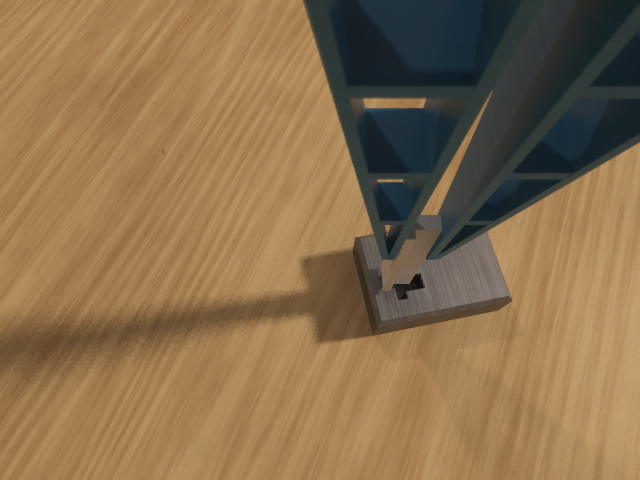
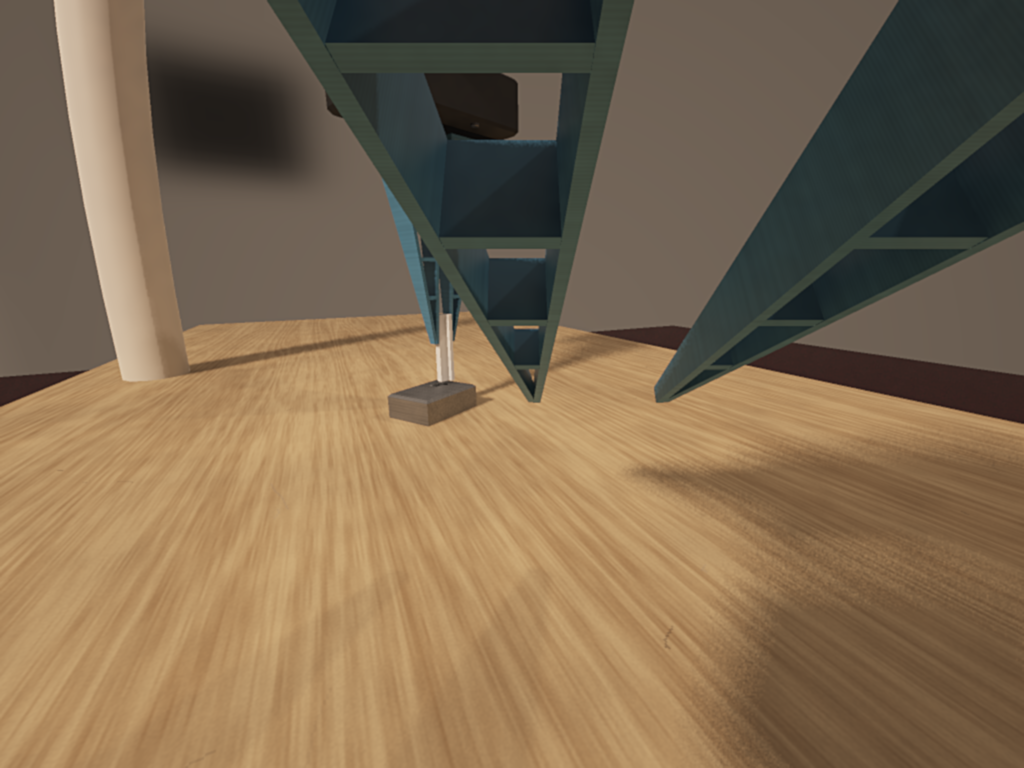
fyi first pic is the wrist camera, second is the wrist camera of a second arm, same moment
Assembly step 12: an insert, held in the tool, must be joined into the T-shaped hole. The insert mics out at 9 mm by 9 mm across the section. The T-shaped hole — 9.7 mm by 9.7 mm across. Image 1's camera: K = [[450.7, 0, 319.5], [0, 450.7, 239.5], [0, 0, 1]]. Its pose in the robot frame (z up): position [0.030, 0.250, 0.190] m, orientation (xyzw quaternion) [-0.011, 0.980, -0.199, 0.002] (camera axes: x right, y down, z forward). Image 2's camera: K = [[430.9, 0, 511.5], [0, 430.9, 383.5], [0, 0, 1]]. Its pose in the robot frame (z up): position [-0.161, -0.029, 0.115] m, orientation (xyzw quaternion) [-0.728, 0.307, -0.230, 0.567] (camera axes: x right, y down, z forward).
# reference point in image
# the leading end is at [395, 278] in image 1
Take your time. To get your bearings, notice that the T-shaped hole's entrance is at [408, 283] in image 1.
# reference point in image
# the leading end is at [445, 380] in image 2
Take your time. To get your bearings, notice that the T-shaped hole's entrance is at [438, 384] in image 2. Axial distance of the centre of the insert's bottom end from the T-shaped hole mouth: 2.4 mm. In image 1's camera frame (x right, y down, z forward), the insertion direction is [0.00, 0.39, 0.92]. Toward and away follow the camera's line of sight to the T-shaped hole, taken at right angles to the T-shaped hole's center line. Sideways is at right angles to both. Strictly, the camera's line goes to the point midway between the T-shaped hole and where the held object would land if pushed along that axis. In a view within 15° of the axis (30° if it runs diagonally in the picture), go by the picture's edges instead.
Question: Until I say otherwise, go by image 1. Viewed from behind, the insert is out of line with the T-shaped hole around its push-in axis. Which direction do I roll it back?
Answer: Counterclockwise
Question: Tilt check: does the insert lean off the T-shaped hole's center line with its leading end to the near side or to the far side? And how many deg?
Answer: 0 degrees
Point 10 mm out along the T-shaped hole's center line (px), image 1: [414, 273]
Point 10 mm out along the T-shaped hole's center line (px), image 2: [437, 370]
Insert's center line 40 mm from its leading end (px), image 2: [441, 320]
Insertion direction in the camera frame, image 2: [0.01, 0.97, 0.25]
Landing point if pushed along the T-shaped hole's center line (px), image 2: [445, 383]
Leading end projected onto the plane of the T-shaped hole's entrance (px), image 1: [394, 280]
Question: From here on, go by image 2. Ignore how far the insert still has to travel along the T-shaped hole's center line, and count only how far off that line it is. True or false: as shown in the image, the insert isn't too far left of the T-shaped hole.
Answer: True
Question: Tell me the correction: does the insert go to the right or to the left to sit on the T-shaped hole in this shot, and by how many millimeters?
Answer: To the left, 4.4 millimeters
